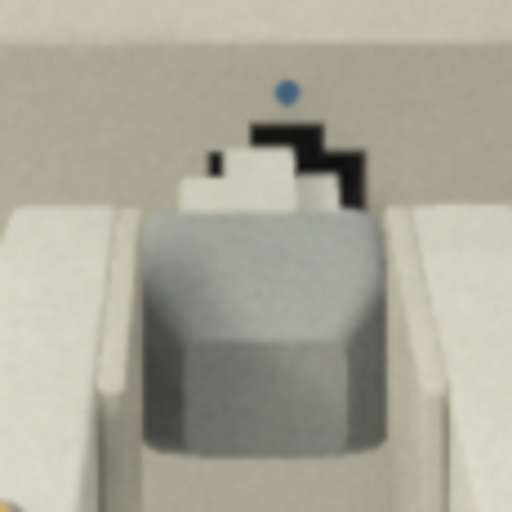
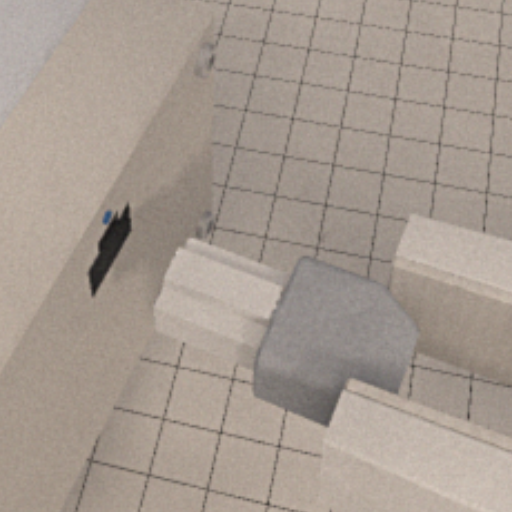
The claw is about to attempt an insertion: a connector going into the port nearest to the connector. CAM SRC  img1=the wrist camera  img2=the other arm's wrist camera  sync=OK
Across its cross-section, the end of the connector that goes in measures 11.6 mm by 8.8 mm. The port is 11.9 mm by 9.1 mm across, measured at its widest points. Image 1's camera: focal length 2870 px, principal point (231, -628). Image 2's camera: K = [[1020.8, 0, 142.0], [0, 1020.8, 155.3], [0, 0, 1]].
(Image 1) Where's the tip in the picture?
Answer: (258, 218)
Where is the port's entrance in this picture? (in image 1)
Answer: (287, 196)
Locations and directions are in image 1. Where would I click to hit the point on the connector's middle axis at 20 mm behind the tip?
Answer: (262, 324)
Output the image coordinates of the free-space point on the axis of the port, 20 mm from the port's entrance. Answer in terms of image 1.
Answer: (293, 295)
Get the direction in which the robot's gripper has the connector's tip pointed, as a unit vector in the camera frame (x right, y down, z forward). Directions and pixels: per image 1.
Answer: [0.00, -0.07, 1.00]
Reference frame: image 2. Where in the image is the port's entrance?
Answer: (110, 249)
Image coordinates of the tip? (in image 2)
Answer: (171, 283)
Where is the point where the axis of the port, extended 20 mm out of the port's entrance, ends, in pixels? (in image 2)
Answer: (243, 301)
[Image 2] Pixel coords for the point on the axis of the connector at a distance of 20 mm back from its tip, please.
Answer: (312, 338)
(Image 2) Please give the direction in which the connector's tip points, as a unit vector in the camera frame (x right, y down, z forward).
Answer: [-0.90, -0.32, 0.30]
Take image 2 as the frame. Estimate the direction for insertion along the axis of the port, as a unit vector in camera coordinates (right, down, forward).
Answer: [-0.90, -0.32, 0.29]
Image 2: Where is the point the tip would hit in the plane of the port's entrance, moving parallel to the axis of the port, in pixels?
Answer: (101, 255)
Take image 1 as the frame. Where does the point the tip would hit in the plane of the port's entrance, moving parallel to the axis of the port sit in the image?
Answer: (257, 170)
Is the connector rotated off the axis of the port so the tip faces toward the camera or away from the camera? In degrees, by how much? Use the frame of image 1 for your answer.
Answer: 0 deg
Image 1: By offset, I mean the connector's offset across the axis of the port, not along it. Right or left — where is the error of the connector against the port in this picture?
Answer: Left
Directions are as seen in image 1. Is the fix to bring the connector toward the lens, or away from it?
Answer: Away from the lens, 2 mm.
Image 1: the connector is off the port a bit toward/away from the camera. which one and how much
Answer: toward, 2 mm
